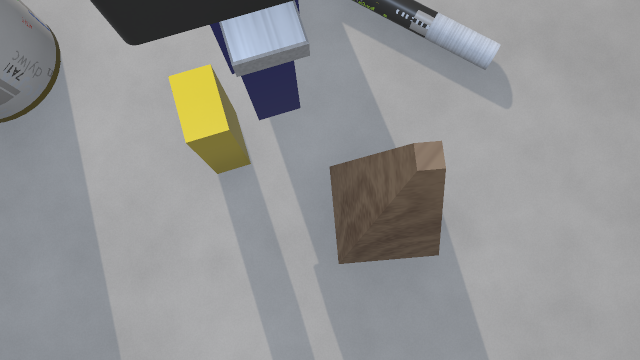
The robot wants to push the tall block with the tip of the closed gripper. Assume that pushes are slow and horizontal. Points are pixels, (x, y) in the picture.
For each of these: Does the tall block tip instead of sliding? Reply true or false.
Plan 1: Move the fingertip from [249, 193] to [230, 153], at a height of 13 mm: false
